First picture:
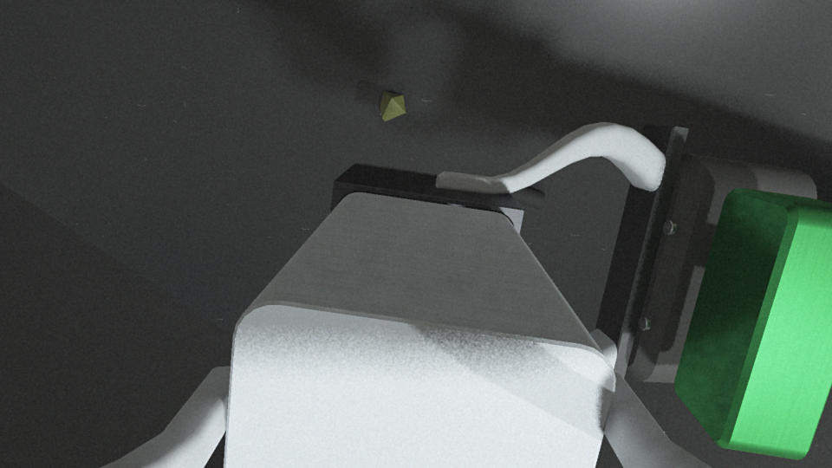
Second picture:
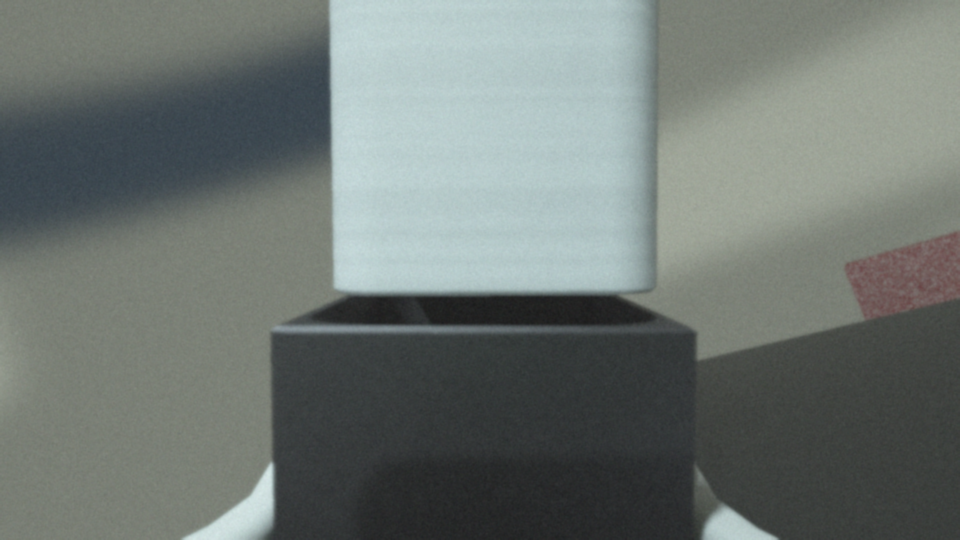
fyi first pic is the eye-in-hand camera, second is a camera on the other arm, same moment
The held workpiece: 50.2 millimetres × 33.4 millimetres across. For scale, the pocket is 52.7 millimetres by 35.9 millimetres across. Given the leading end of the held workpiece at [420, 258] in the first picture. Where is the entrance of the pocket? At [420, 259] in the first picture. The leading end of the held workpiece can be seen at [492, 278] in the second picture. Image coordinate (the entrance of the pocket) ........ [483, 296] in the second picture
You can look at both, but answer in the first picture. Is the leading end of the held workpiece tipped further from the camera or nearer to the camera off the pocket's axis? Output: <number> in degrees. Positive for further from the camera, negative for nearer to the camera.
0
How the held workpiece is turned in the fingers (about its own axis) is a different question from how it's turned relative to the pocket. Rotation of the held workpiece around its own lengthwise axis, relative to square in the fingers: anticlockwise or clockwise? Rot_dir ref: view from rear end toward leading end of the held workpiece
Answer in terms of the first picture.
Clockwise
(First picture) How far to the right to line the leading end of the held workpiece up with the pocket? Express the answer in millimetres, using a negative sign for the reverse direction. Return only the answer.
0.0
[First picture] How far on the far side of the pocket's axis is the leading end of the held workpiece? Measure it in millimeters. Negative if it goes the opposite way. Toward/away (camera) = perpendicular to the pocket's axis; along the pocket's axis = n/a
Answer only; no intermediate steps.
-1.2
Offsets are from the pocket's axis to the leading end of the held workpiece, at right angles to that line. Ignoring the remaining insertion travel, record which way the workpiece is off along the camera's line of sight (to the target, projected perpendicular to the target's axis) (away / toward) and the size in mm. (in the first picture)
Toward, 1.2 mm
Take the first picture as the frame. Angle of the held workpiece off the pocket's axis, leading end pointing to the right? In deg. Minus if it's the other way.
1
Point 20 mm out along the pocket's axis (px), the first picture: [419, 281]
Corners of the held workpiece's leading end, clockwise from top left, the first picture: [342, 190], [514, 216], [494, 322], [329, 298]
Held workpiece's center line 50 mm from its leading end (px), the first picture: [417, 329]
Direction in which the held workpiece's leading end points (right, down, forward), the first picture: [0.02, -0.23, 0.97]
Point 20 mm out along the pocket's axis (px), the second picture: [483, 148]
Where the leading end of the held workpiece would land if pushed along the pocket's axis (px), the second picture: [492, 296]
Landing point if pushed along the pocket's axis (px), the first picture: [420, 255]
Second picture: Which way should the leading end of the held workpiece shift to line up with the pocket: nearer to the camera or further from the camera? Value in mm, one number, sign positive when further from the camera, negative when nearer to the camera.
-0.1
